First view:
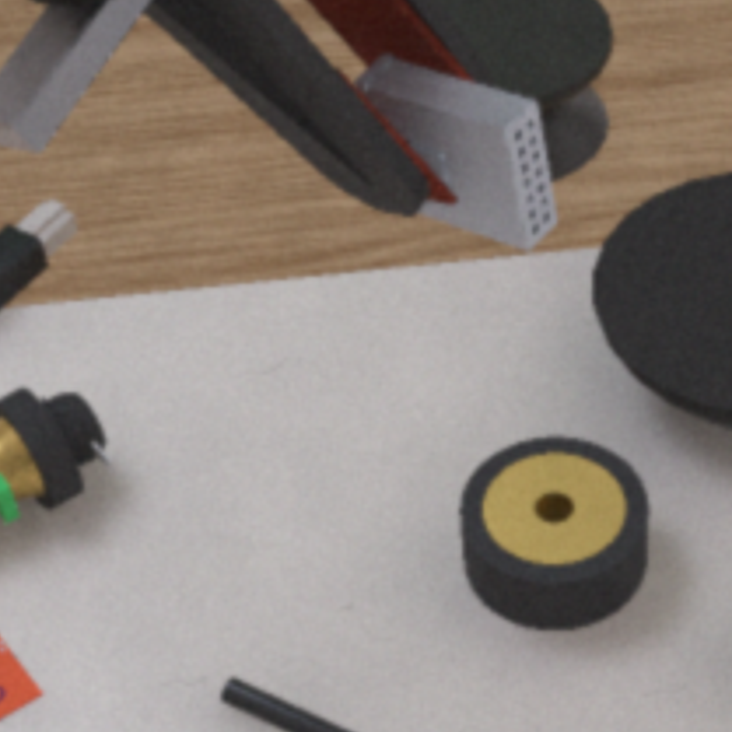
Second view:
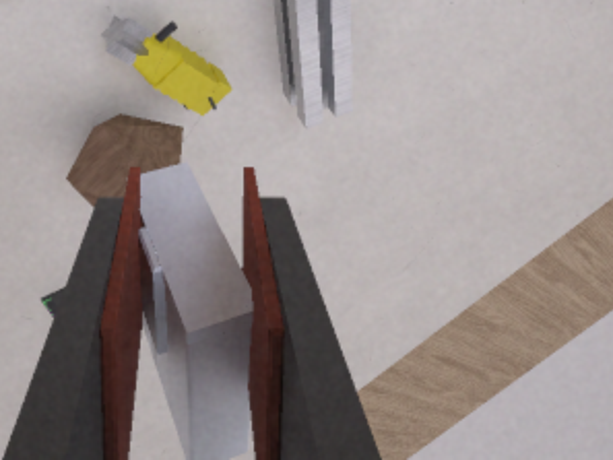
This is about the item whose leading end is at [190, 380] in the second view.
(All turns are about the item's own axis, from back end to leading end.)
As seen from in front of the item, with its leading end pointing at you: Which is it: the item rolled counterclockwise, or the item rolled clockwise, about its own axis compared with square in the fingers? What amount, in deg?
19.8° clockwise
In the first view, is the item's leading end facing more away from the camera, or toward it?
Toward
